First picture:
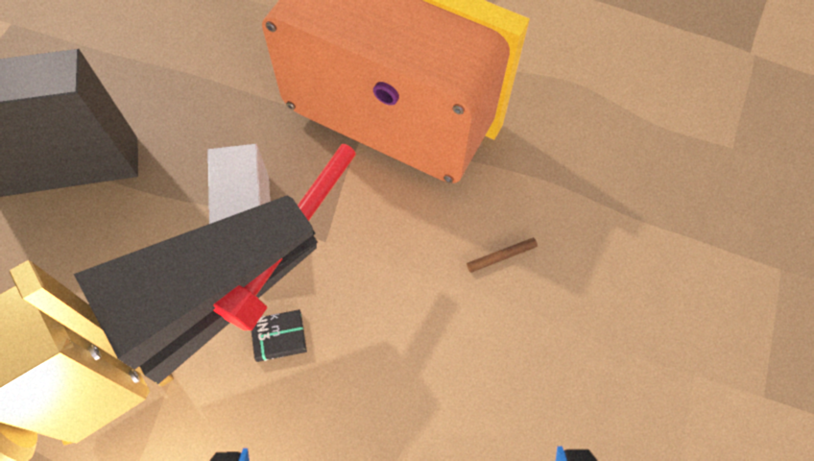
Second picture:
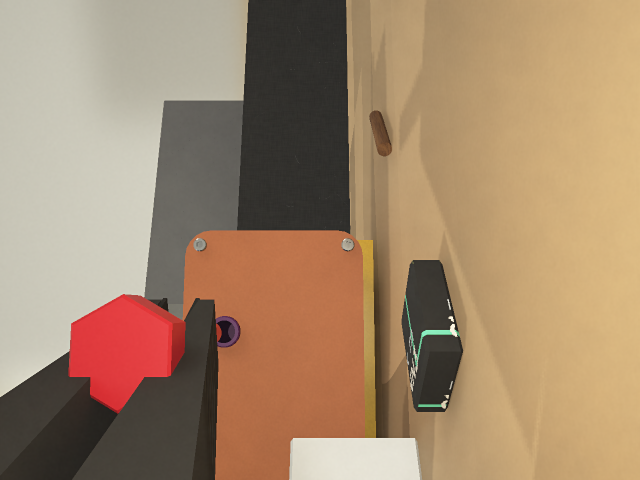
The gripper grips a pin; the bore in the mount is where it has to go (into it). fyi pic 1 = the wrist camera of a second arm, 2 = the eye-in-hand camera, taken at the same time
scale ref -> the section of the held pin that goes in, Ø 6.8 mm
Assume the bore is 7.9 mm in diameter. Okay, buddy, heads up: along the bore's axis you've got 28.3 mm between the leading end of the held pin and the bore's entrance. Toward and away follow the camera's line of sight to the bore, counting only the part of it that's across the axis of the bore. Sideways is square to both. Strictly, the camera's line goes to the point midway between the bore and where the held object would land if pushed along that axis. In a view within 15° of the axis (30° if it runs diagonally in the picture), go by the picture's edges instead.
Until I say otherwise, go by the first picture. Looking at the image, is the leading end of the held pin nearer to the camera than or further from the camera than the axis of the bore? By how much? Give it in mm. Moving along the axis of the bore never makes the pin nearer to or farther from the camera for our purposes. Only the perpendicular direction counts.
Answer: further, 1 mm
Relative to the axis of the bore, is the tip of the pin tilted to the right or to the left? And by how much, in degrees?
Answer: right, 1.9°
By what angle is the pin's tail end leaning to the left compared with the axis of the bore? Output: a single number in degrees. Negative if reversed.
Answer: 1.9
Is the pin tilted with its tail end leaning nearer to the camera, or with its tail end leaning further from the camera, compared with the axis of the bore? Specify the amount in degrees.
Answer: further, 0.9°
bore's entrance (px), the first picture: (384, 96)
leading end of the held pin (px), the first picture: (348, 150)
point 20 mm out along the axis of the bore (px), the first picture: (359, 133)
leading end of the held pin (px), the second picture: (210, 333)
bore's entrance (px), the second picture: (223, 331)
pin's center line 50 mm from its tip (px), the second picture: (165, 343)
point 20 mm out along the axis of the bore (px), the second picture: (213, 331)
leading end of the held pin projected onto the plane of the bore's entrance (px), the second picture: (225, 332)
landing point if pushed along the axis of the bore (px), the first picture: (383, 96)
